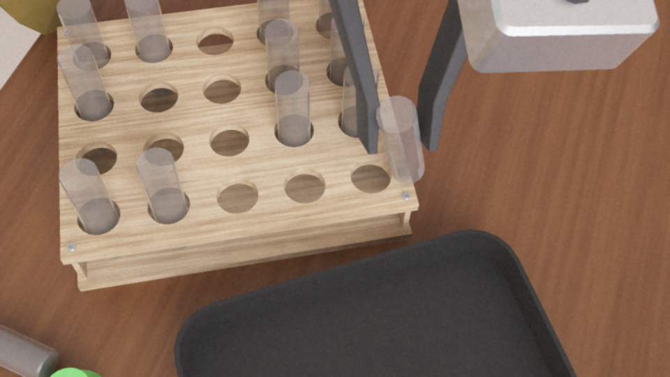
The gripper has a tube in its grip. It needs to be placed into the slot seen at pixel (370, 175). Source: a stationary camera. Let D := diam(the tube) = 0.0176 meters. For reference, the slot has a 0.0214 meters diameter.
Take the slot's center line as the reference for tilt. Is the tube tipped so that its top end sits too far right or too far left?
left

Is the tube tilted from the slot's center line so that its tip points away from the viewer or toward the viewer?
Away

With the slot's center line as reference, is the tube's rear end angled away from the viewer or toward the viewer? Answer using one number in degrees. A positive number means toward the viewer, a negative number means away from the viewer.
15

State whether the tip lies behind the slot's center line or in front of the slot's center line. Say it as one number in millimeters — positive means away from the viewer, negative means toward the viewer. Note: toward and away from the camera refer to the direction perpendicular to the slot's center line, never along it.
5

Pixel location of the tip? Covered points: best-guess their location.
[407, 168]

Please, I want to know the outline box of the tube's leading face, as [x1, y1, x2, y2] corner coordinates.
[392, 154, 422, 182]

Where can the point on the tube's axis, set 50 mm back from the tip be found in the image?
[400, 133]

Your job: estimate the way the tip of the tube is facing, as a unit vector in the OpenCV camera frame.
[0.16, 0.30, 0.94]

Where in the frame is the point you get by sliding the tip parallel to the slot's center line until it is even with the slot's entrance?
[406, 172]
